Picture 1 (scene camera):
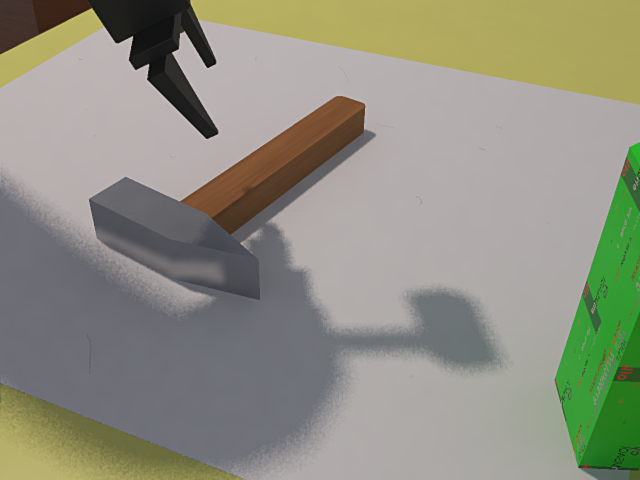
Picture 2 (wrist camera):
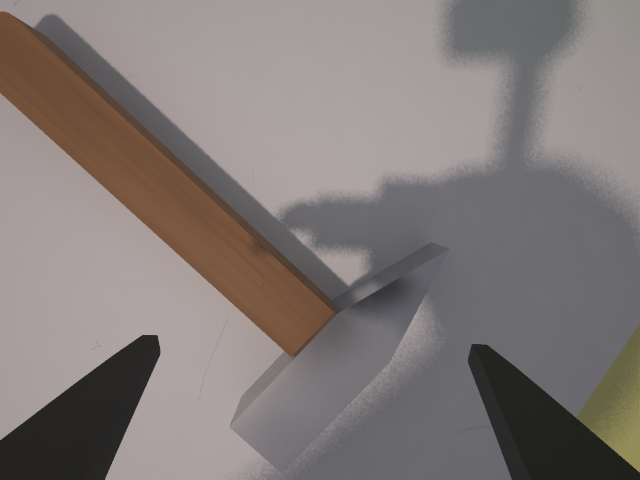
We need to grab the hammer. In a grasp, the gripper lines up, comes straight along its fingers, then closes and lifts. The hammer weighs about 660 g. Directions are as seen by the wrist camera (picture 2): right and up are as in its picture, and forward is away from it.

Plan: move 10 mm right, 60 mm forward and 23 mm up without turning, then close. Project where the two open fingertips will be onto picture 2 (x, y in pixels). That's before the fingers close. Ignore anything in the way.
(242, 246) and (441, 252)

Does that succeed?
No
